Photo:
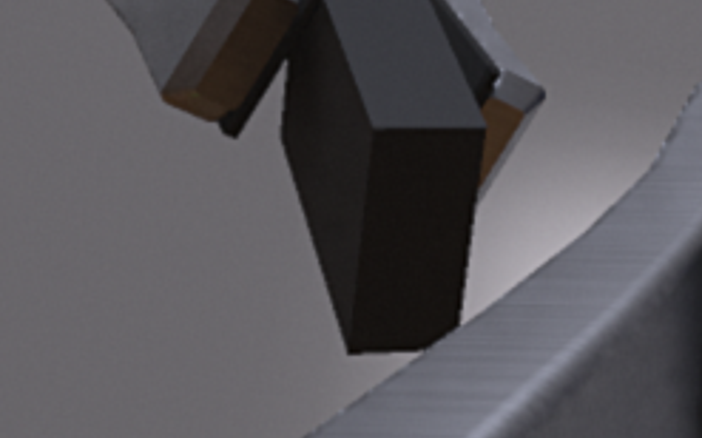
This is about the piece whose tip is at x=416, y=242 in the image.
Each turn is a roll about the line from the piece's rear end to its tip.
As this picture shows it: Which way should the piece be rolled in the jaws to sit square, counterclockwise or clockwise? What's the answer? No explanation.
clockwise
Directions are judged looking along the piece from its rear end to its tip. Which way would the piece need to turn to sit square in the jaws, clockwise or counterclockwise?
counterclockwise
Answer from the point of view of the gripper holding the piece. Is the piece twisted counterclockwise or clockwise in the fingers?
clockwise
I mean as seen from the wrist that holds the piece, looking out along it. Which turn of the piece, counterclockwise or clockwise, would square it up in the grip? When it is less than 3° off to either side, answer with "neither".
counterclockwise
